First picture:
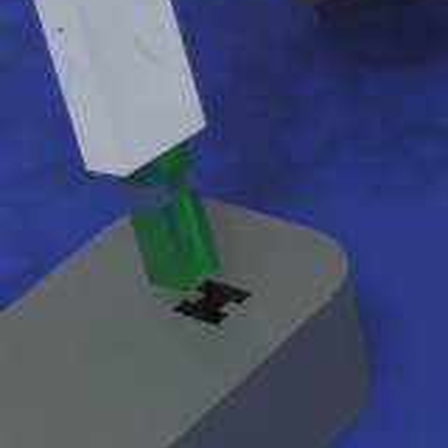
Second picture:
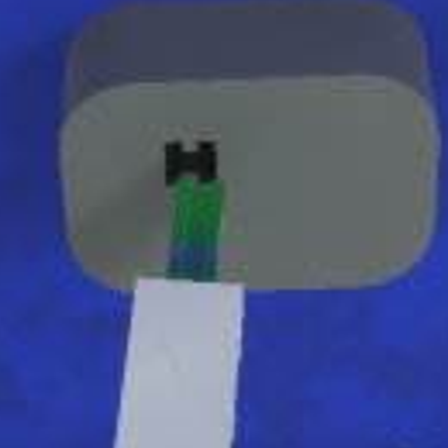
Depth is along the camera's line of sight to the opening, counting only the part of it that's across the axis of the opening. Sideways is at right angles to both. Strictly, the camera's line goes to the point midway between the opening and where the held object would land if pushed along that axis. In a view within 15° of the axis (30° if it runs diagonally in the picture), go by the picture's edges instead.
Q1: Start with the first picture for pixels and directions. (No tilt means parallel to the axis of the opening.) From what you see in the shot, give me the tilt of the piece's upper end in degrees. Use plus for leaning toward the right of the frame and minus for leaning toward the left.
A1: -3°

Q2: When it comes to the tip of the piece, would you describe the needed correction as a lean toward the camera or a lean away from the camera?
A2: Away

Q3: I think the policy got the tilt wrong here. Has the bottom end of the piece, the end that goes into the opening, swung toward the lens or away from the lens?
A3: toward

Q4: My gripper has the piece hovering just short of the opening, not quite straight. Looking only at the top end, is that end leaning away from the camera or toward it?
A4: Away from the camera.

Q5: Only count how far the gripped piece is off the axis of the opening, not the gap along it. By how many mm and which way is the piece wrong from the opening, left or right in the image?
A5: 2 mm left
